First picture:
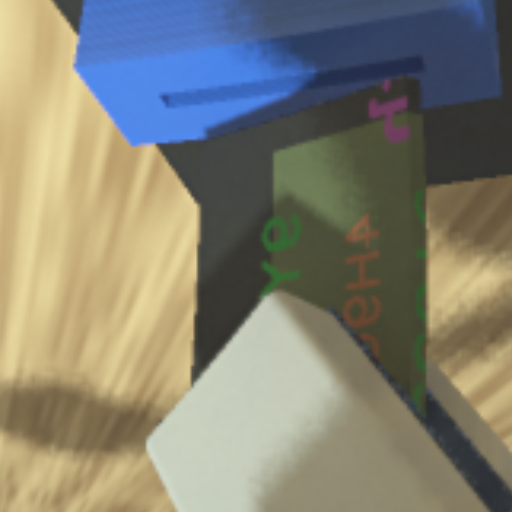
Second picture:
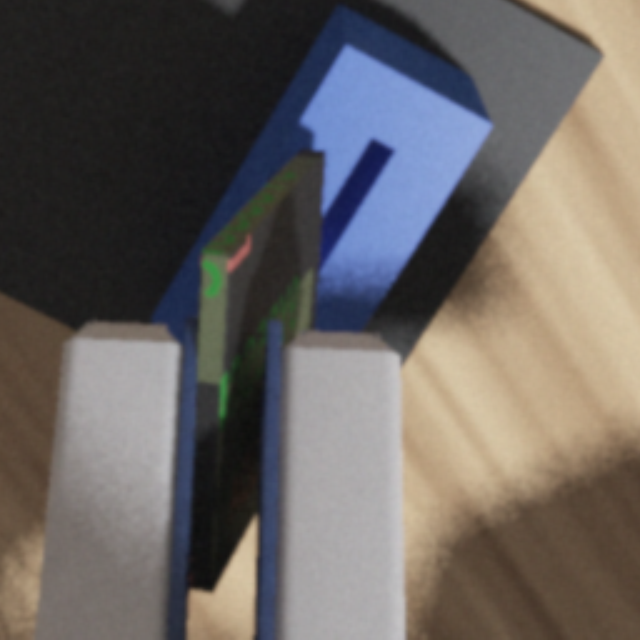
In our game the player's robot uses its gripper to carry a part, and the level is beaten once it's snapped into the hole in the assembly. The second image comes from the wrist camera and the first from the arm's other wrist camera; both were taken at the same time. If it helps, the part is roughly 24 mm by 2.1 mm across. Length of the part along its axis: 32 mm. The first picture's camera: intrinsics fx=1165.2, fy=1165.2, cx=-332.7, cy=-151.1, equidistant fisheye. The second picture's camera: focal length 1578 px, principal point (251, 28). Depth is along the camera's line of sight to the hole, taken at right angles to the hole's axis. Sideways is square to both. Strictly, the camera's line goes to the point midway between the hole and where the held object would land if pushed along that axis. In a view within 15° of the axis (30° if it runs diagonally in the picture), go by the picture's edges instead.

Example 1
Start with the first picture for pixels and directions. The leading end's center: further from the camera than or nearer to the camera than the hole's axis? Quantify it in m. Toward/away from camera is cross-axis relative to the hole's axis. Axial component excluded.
Nearer, 0.0004 m

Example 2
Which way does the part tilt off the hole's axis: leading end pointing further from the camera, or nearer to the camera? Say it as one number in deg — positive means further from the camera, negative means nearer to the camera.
-14.6

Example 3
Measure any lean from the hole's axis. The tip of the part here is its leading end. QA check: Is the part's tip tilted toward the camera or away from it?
The tip is tilted 14.6° toward the camera.

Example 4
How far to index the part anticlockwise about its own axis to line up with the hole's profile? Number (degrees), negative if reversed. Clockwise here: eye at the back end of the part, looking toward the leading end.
-26.9

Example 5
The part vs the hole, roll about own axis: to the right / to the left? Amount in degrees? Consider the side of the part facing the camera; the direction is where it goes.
Left, 26.9°

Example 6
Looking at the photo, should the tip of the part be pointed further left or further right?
It should be pointed further right.

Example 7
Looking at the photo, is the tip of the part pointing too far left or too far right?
It's pointing too far left.
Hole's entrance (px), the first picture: (289, 84)
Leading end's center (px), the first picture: (303, 112)
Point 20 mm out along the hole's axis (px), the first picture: (271, 300)
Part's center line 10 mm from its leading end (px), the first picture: (304, 229)
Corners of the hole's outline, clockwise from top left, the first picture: (158, 94), (420, 55), (425, 70), (167, 108)
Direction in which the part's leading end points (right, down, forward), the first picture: [0.16, -0.88, 0.46]
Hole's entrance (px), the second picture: (313, 257)
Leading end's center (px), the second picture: (306, 284)
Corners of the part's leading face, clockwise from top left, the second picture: (302, 147), (327, 150), (309, 417), (286, 414)
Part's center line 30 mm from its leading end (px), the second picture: (214, 414)
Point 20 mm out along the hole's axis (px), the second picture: (321, 365)
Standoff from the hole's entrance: 0.0030 m
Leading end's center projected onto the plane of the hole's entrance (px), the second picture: (305, 269)
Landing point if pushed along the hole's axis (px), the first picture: (304, 82)

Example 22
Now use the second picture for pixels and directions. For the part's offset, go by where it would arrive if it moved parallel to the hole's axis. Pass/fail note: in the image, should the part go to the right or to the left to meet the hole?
To the right

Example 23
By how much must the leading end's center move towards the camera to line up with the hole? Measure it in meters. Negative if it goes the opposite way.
0.0011
